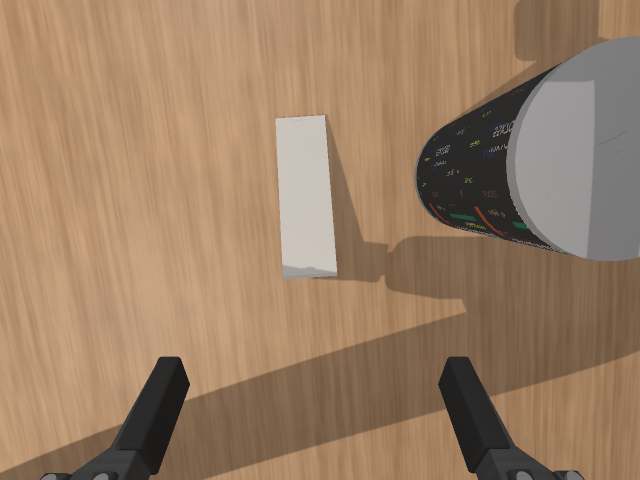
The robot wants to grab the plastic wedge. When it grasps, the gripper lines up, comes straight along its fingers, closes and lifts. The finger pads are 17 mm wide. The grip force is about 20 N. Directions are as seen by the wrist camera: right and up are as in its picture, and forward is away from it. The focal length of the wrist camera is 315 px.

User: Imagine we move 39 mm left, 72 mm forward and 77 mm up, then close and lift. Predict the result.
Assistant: It's held firmly, and lifts cleanly.

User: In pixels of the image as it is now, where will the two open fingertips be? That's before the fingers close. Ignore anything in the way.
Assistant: (172, 207) and (340, 208)

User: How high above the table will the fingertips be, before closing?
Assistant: 9 mm

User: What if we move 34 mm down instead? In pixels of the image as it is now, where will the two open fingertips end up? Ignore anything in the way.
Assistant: (186, 451) and (442, 450)

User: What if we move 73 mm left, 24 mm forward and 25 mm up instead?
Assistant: (61, 301) and (280, 302)
